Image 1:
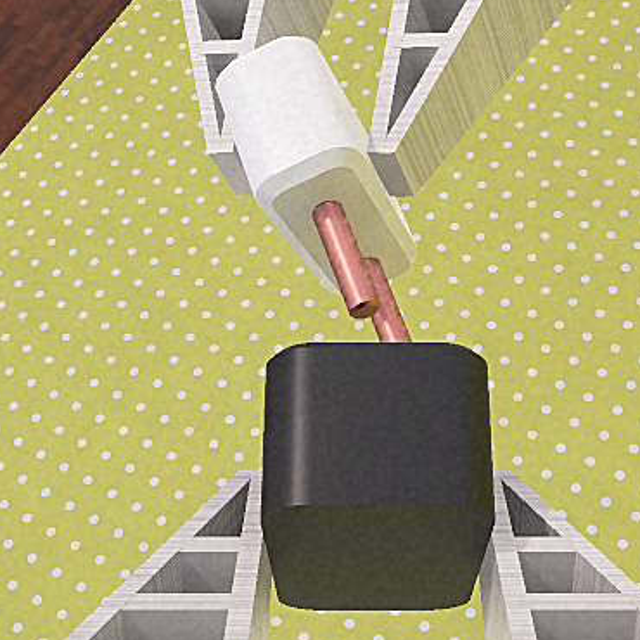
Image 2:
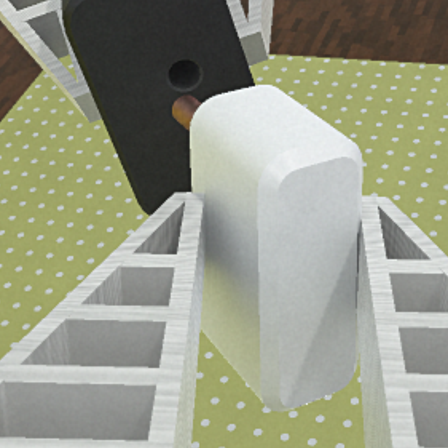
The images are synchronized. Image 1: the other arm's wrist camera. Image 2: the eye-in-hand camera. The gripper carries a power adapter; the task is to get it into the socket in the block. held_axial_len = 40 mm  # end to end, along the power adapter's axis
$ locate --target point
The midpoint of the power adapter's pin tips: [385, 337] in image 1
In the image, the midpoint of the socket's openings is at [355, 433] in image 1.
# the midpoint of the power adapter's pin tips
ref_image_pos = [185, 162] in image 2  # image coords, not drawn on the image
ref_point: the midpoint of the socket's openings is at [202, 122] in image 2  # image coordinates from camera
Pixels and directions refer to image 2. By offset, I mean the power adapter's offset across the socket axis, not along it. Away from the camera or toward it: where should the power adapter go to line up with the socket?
Away from it
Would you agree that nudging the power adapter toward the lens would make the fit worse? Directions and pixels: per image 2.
Yes
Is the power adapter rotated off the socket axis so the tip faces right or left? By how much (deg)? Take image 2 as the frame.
left, 19 degrees
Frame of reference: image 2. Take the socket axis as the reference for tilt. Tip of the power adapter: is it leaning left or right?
Left.
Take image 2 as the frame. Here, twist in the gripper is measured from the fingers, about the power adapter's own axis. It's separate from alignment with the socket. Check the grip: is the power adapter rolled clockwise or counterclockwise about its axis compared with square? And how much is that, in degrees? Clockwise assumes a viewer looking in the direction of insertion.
counterclockwise, 2 degrees
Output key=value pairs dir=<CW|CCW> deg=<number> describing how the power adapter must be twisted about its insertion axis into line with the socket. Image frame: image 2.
dir=CCW deg=17
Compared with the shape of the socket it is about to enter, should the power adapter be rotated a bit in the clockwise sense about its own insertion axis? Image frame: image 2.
No
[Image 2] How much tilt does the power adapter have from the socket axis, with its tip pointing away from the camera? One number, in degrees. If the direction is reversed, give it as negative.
1
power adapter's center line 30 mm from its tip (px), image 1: [318, 164]
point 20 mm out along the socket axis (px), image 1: [355, 299]
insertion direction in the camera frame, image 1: [0.00, 0.90, -0.44]
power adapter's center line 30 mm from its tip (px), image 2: [280, 251]
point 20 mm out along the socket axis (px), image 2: [220, 186]
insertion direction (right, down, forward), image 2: [-0.18, -0.44, 0.88]
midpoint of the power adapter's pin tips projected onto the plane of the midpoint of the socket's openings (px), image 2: [175, 121]
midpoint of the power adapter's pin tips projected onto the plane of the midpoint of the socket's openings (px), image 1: [386, 427]
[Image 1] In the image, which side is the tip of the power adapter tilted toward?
Right
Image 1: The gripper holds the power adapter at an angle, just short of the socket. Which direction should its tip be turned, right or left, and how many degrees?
Left, 19 degrees
